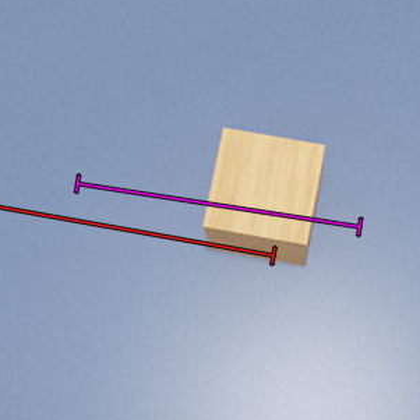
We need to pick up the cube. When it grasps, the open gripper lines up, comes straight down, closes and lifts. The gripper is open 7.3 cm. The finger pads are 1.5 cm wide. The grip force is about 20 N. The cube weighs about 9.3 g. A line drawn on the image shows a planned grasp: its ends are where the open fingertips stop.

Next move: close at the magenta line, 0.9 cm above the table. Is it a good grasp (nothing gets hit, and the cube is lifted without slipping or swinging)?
Yes
